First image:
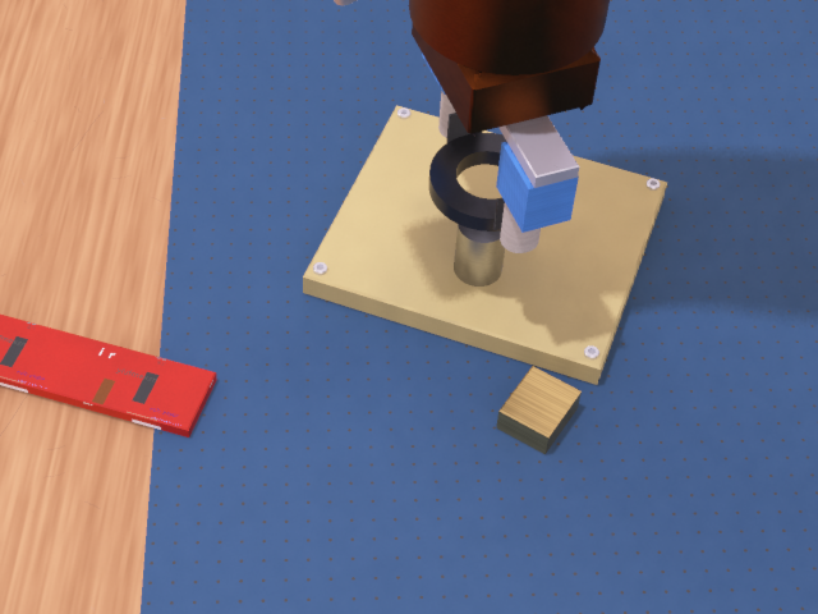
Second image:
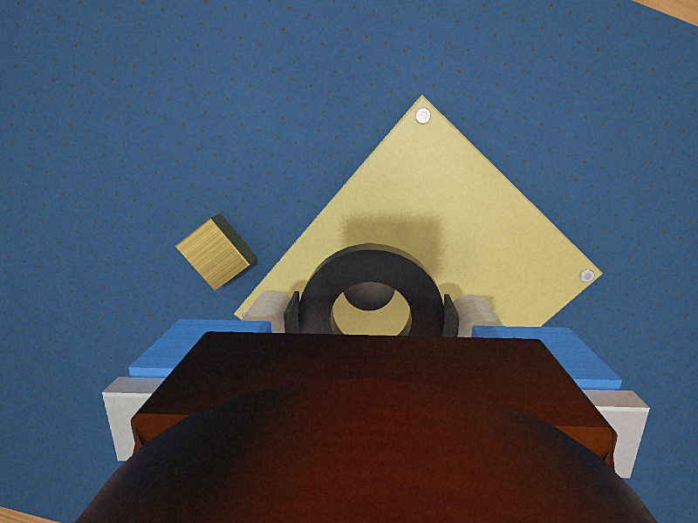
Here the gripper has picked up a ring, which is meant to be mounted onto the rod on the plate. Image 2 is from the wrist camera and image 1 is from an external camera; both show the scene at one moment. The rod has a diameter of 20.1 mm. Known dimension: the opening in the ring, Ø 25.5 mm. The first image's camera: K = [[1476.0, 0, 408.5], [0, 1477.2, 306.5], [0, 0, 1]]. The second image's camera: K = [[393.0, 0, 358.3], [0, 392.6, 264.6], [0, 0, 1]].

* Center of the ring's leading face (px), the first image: (487, 187)
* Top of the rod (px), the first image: (483, 224)
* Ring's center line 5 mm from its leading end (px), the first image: (488, 178)
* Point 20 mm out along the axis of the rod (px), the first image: (487, 189)
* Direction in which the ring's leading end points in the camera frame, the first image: [-0.04, 0.63, 0.78]
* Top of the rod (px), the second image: (368, 286)
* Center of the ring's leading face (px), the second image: (371, 310)
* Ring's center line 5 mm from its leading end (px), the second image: (370, 316)
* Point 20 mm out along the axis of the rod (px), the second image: (368, 308)
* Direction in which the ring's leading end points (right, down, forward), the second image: [0.04, -0.31, 0.95]
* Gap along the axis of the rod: 19.6 mm
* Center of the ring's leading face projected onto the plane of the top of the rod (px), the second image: (371, 288)
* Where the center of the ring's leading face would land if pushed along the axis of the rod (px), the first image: (483, 221)
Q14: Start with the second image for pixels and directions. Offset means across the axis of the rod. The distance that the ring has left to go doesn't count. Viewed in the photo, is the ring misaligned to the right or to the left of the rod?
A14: Right
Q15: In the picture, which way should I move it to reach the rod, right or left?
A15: left
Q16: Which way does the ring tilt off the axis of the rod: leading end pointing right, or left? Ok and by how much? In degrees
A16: 0.0°
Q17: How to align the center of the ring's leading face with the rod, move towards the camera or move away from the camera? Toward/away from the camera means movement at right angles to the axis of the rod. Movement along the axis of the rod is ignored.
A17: Towards
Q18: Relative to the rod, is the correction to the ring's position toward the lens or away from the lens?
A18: Toward the lens
